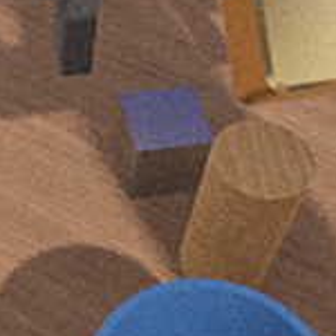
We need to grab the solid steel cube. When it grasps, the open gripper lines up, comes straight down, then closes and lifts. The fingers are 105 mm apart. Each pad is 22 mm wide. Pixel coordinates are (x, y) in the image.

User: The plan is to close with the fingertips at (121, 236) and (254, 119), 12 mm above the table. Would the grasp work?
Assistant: No.
